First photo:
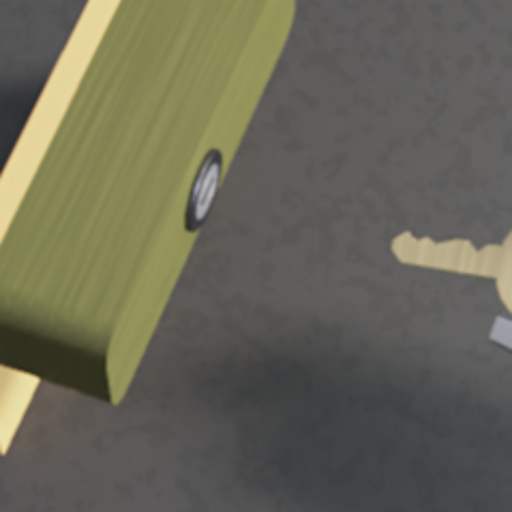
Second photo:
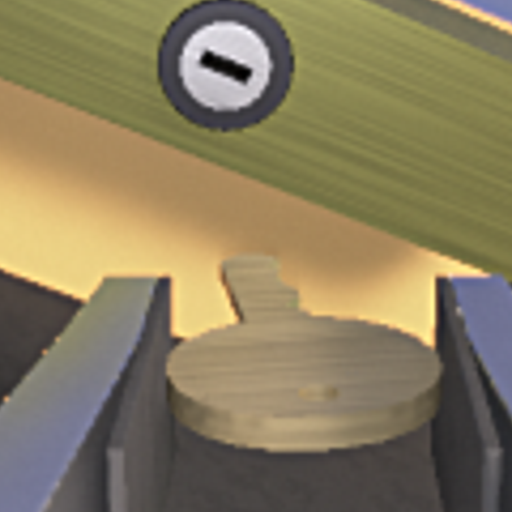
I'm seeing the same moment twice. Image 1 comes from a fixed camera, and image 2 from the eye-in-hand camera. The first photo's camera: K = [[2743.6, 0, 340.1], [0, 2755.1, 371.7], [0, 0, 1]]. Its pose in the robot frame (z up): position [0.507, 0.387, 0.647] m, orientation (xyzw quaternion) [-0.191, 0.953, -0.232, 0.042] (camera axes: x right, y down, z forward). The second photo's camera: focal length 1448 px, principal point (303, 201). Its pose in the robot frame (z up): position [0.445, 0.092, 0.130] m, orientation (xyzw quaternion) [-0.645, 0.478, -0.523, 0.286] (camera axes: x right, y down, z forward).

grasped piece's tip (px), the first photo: (393, 245)
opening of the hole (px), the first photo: (207, 191)
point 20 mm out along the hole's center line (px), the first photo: (284, 217)
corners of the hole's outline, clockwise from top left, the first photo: (213, 174), (213, 180), (200, 208), (200, 202)
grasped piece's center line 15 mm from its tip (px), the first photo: (453, 254)
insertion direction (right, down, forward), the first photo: [-0.94, -0.31, 0.15]
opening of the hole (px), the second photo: (225, 66)
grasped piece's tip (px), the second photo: (247, 262)
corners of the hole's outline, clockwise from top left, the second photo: (204, 48), (253, 68), (246, 84), (197, 64)
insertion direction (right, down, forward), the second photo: [-0.04, -0.33, 0.94]
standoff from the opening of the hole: 45.0 mm
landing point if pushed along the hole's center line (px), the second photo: (246, 156)
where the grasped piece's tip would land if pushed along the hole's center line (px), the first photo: (221, 188)
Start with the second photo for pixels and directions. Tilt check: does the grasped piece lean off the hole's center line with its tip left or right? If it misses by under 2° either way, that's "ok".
left
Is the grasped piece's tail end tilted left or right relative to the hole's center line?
right
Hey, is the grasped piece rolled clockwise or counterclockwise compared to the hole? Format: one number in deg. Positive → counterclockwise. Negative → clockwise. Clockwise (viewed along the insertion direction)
23.8
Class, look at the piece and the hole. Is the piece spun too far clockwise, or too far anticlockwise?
anticlockwise
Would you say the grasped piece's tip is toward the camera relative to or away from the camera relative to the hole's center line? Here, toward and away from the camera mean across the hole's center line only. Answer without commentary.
away
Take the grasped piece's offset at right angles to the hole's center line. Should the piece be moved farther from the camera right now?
No
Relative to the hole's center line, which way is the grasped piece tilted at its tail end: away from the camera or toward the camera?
toward
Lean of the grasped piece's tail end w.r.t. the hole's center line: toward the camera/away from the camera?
toward
